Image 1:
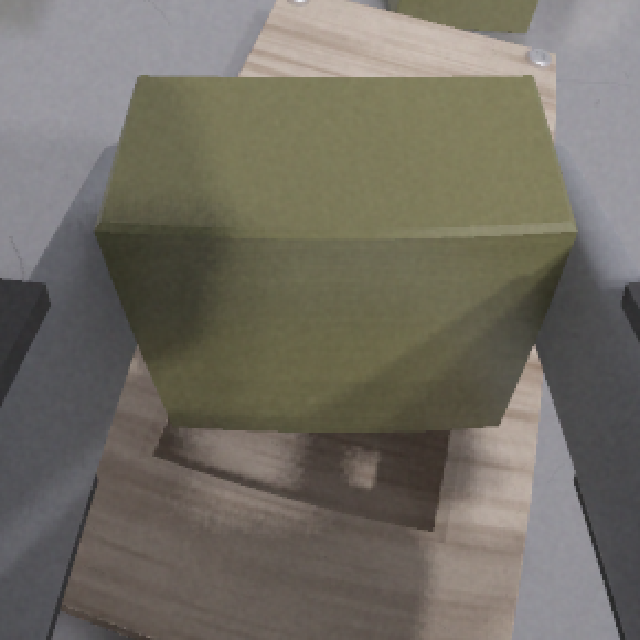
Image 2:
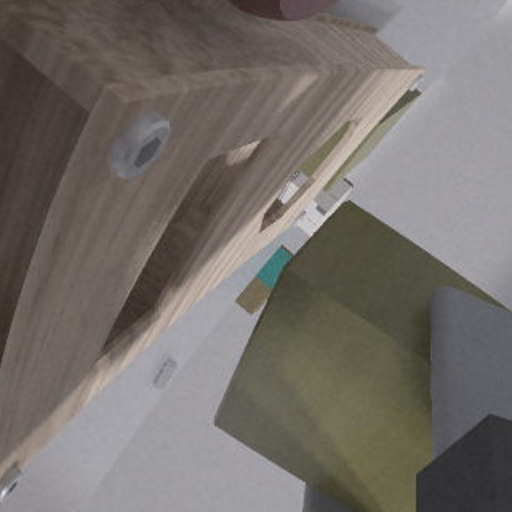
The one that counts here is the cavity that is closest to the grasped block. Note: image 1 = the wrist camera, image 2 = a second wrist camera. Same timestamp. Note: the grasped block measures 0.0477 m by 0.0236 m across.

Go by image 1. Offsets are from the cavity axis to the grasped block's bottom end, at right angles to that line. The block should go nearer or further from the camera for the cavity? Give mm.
Nearer, 4.5 mm.
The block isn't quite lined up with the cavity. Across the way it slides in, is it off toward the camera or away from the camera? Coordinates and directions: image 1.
away
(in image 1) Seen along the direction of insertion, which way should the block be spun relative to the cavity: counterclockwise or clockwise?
It should be spun clockwise.
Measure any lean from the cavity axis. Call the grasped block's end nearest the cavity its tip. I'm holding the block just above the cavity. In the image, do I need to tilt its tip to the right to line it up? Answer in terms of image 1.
No
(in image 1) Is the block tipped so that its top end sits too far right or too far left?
left
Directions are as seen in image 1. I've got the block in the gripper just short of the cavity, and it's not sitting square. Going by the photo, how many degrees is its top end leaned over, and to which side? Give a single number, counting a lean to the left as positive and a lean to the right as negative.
8°
